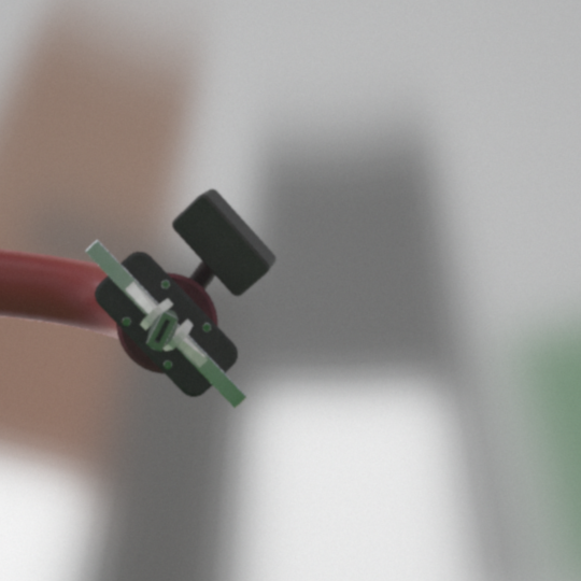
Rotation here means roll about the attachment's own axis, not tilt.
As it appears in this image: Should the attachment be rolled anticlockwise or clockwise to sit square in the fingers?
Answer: clockwise
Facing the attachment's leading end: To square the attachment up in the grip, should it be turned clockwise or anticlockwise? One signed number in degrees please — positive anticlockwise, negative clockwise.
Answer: -19
